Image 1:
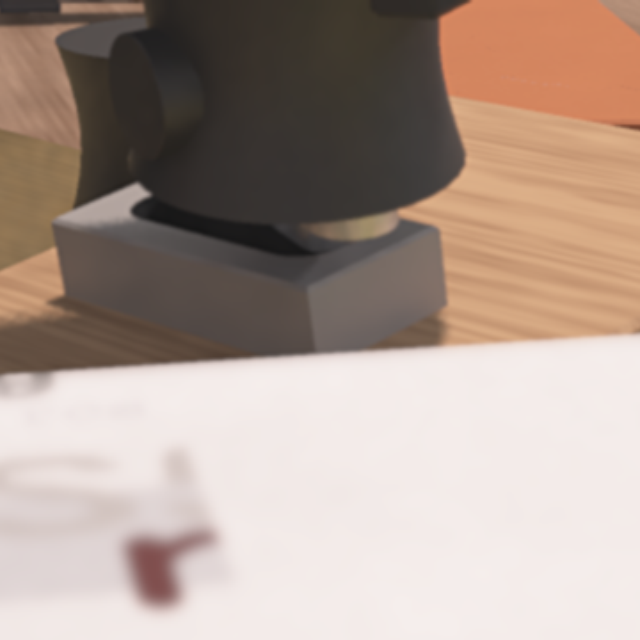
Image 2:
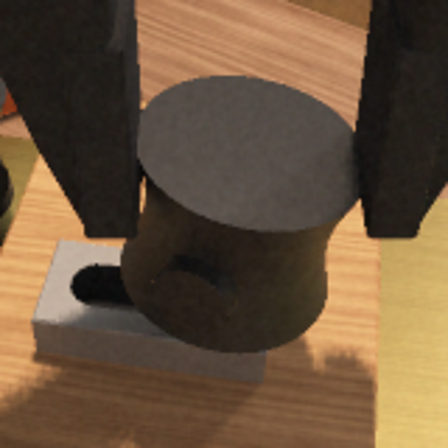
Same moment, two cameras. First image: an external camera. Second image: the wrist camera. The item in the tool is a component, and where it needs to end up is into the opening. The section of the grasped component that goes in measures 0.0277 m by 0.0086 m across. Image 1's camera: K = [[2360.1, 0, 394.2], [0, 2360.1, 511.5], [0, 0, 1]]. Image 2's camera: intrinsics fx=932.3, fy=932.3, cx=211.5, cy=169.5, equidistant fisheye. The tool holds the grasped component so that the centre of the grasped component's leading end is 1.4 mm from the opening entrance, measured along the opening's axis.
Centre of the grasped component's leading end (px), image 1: (299, 229)
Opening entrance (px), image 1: (239, 221)
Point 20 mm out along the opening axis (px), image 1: (209, 19)
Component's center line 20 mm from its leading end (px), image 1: (292, 21)
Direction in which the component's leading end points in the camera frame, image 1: [0.01, 0.86, 0.51]
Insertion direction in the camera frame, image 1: [0.11, 0.88, 0.46]
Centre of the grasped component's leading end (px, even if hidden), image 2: (218, 300)
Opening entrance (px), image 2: (157, 292)
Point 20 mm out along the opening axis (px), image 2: (156, 203)
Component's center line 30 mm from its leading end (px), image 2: (251, 156)
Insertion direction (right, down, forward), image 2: [-0.04, 0.73, 0.68]
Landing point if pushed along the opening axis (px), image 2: (217, 306)
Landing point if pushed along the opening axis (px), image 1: (301, 243)
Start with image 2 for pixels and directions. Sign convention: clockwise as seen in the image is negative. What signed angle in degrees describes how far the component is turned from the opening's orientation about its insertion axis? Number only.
-15
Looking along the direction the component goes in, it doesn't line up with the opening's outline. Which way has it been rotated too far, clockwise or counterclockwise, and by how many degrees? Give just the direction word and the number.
clockwise 15
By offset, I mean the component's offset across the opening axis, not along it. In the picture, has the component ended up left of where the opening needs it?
No
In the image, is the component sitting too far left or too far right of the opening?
Right
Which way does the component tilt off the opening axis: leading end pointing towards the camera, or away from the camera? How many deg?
Towards, 1 degree
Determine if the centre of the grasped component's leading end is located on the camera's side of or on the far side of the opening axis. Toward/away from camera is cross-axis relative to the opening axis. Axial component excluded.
Camera's side
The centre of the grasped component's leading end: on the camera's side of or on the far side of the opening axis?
Camera's side
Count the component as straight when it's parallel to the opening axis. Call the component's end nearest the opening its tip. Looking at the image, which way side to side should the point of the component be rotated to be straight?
Right
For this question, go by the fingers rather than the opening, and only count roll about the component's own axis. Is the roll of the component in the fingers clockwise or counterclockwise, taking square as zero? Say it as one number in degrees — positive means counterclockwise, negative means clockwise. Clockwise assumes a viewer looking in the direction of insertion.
-23
